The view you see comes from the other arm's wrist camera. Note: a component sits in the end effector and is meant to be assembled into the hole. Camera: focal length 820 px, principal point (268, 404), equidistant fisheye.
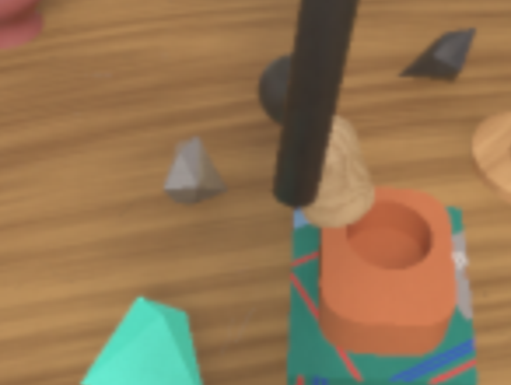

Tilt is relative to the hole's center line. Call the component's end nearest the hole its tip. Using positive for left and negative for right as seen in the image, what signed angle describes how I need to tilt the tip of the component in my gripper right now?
19°
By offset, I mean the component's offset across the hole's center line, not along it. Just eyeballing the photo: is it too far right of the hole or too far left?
It's too far left.
